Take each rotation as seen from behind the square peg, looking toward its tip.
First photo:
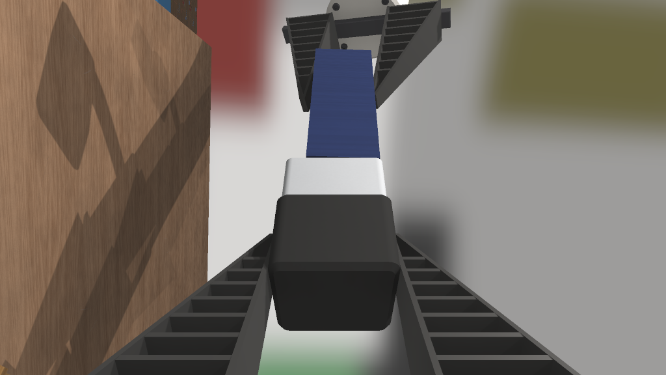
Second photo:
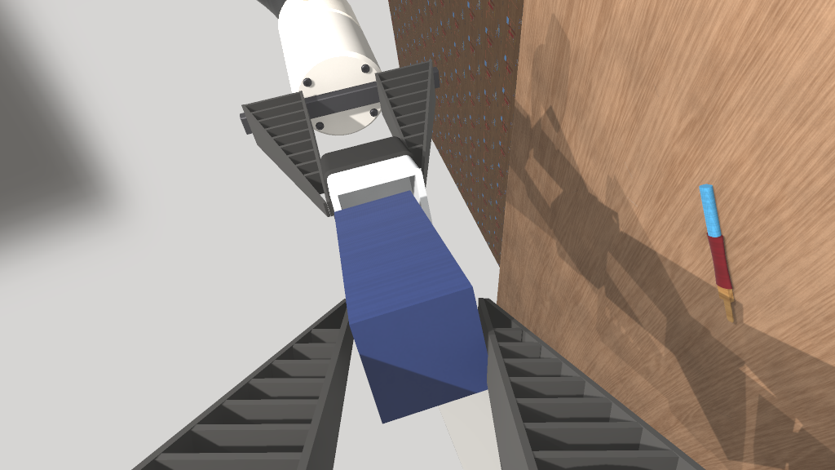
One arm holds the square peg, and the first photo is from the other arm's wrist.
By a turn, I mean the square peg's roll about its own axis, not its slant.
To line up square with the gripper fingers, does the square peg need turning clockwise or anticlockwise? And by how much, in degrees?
clockwise, 13 deg

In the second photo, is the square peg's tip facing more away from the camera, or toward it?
away

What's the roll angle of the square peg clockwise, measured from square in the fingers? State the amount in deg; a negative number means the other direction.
-13
